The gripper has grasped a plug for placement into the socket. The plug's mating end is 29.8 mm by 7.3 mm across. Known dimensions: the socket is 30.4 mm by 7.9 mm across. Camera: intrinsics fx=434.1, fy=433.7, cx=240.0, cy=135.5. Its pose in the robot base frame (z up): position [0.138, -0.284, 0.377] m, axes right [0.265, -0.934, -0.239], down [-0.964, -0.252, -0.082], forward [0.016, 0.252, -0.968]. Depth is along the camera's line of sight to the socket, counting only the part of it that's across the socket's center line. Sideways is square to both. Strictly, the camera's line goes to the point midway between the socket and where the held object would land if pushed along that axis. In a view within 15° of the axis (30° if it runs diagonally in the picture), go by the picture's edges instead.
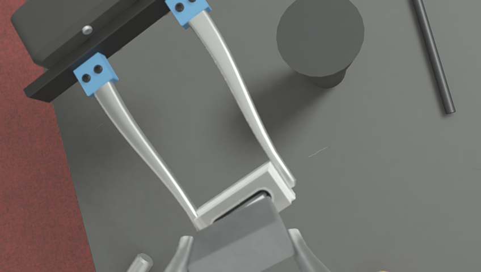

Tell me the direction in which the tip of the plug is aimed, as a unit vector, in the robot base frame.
[0.09, 0.29, -0.95]
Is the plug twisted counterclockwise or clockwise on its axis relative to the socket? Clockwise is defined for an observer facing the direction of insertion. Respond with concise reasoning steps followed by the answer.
Across its tip, its midline runs from (207, 235) to (270, 203)
Matched to the socket, that would run from (209, 239) to (268, 199)
So it's rolled about 8° clockwise
So: Clockwise
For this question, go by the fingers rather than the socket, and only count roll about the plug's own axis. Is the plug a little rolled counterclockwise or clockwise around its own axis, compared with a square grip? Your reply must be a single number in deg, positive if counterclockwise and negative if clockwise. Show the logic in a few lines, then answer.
Across its tip, its midline runs from (207, 235) to (270, 203)
Square in the fingers, that would run from (203, 222) to (274, 217)
So it's rolled about 24° counterclockwise
So: 24
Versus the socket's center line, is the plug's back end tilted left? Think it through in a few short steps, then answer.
Tip at (238, 219)
30 mm back along its center line: (240, 244)
If it were straight, that would be at (229, 243)
The difference has a component of 10.7 px right
At about 2.92 px/mm, that's 10.7 / 2.92 = 3.7 mm
Its back end leans asin(3.7 / 30) = 7° that way, so its tip points left
So: No
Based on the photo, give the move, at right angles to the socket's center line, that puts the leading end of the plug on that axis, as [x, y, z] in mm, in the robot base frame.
[0.0, 0.0, 0.0]
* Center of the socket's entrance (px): (241, 212)
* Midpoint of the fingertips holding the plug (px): (239, 238)
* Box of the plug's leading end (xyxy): [203, 195, 274, 243]
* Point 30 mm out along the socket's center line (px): (233, 232)
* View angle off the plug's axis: 16°
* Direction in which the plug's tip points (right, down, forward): [-0.02, -0.09, 1.00]
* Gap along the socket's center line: 11.8 mm
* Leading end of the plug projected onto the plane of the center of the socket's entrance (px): (241, 212)
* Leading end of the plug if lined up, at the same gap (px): (238, 219)
